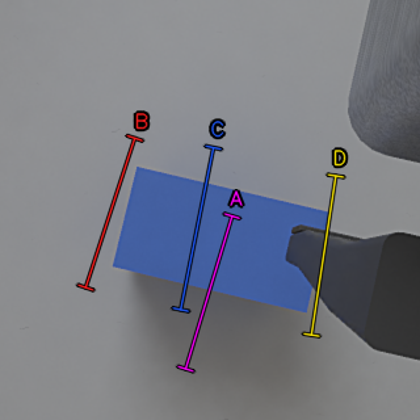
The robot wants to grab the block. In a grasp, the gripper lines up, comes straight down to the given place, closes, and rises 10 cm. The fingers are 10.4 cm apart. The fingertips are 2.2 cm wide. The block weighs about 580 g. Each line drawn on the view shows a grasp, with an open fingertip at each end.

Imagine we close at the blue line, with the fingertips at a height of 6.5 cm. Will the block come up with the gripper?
Yes
